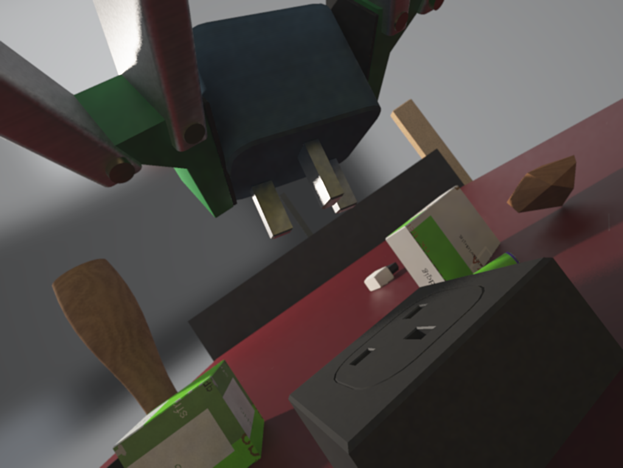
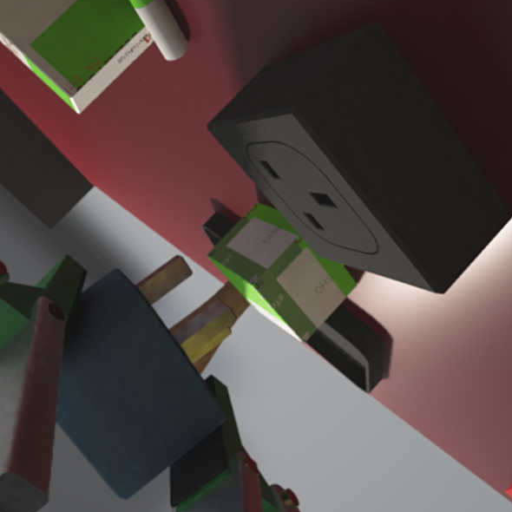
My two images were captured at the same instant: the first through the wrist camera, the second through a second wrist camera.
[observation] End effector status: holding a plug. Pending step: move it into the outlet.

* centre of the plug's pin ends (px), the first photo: (324, 211)
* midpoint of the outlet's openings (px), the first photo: (404, 333)
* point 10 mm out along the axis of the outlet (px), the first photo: (383, 302)
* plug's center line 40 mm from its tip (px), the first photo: (266, 87)
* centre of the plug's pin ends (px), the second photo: (217, 301)
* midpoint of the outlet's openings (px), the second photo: (308, 198)
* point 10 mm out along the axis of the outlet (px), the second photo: (284, 223)
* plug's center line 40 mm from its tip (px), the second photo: (97, 393)
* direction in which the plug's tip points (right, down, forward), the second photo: [0.80, -0.58, 0.15]
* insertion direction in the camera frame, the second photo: [0.69, -0.71, 0.09]
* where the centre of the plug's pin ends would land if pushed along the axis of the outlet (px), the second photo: (314, 199)
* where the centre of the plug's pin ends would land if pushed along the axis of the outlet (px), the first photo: (410, 333)

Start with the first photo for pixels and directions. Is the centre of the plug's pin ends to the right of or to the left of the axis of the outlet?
right

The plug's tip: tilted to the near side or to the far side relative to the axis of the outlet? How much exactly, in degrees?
near side, 3°

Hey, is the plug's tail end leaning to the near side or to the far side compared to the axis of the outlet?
far side

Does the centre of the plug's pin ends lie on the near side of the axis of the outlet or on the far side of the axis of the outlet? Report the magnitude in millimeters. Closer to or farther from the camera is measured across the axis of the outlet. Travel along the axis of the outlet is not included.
near side, 3.1 mm

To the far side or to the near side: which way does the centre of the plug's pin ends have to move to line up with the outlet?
far side
